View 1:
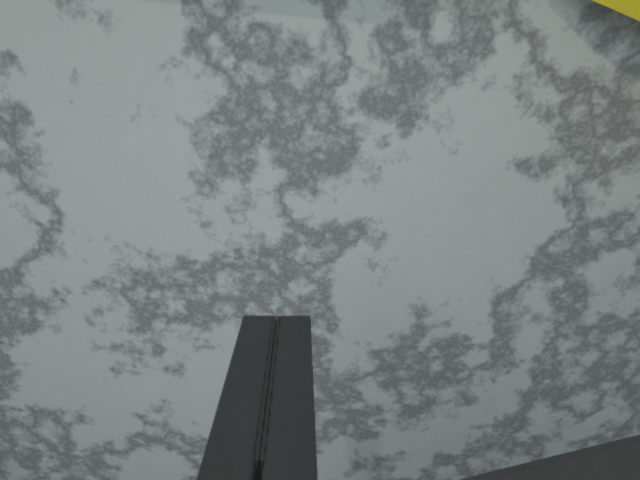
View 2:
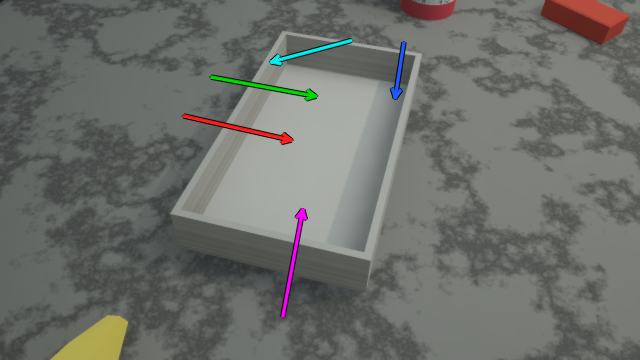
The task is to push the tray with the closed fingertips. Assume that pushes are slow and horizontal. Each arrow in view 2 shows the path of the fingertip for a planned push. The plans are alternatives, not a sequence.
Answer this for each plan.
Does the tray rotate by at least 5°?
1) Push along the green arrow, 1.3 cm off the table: Yes.
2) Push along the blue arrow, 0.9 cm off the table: Yes.
